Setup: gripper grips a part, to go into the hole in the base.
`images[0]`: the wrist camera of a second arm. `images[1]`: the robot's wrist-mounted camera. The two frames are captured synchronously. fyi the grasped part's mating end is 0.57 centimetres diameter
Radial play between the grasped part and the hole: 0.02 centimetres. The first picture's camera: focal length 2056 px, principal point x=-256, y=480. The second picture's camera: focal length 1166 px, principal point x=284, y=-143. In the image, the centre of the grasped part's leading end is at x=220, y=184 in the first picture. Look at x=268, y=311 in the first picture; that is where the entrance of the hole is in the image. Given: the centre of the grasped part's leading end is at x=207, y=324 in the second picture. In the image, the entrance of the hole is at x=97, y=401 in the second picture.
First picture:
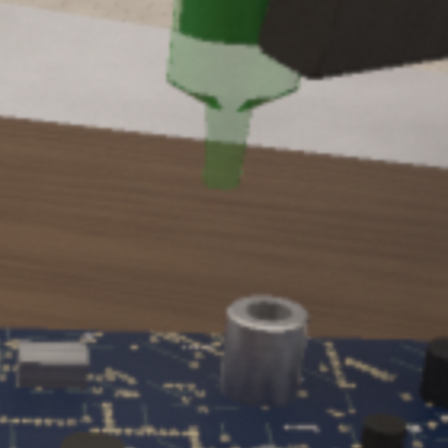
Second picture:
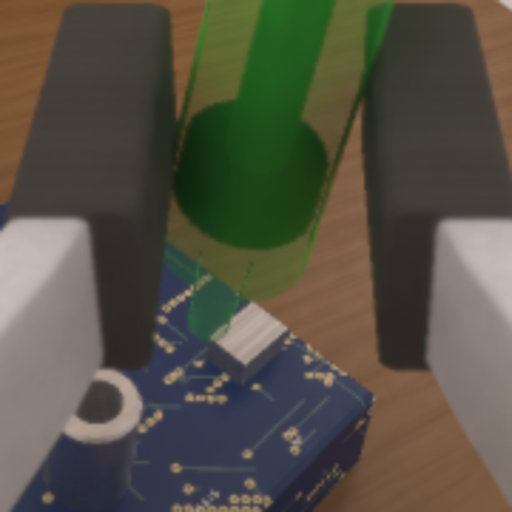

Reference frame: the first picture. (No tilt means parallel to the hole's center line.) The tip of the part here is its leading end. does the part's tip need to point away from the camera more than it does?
yes
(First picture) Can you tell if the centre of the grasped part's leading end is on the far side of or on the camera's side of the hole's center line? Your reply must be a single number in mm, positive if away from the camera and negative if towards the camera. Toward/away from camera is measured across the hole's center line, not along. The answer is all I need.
7.6
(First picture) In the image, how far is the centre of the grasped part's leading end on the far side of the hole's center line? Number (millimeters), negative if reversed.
7.6
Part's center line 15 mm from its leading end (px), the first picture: x=233, y=71
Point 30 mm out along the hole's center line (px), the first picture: x=296, y=90
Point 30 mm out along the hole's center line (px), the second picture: x=124, y=196
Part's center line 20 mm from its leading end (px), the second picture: x=244, y=192
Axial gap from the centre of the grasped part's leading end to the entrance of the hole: 14.0 mm
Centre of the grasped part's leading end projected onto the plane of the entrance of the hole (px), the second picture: x=191, y=414
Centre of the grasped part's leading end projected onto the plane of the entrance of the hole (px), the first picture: x=210, y=282
